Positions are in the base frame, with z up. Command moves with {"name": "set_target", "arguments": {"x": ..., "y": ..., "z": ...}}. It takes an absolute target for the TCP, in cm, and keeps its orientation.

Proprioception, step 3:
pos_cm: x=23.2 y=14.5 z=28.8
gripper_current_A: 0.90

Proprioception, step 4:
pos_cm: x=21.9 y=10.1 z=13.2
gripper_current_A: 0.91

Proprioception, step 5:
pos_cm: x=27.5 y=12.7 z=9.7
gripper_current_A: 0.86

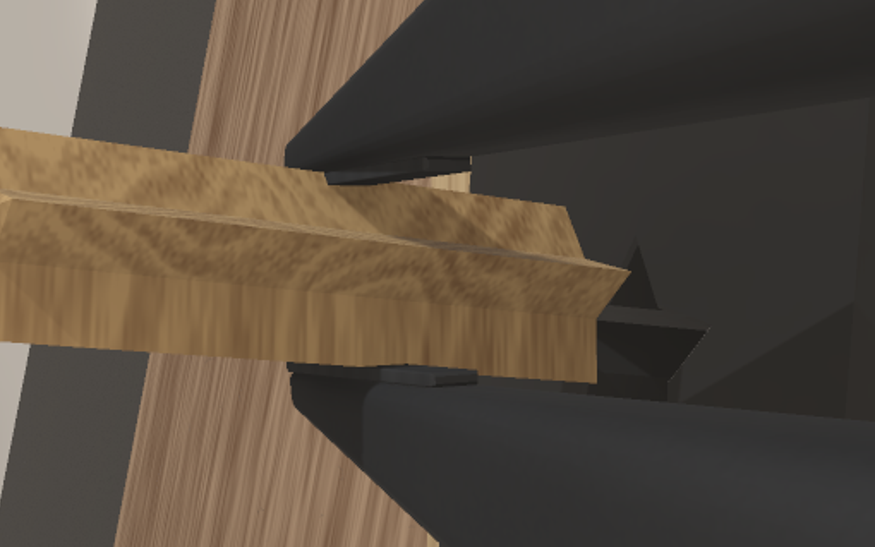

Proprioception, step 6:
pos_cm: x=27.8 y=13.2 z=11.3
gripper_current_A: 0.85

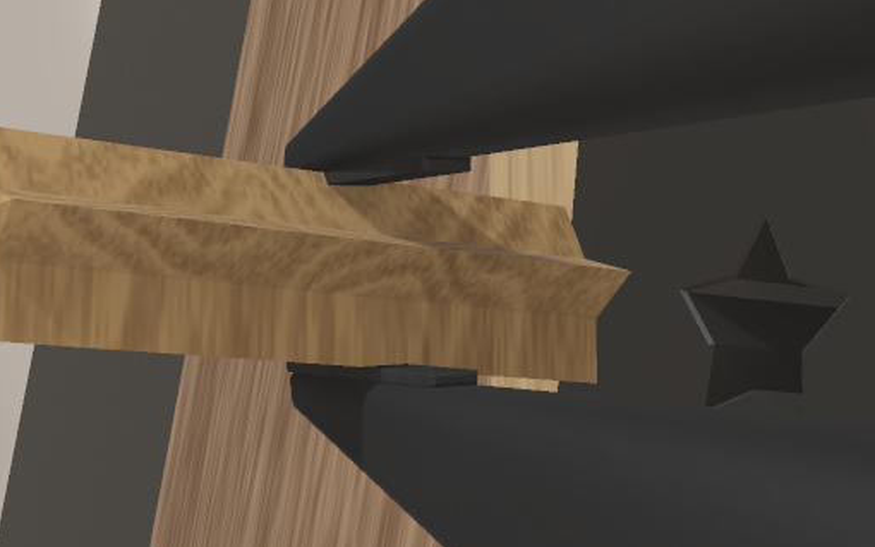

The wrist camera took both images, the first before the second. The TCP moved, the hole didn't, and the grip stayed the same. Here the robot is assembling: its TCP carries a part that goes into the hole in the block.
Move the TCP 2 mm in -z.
{"name": "set_target", "arguments": {"x": 27.8, "y": 13.2, "z": 11.1}}
